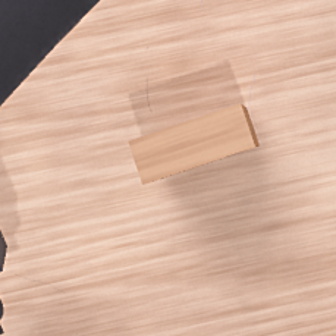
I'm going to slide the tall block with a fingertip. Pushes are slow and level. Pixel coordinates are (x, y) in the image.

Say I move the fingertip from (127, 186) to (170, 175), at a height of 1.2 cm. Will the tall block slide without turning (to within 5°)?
No.
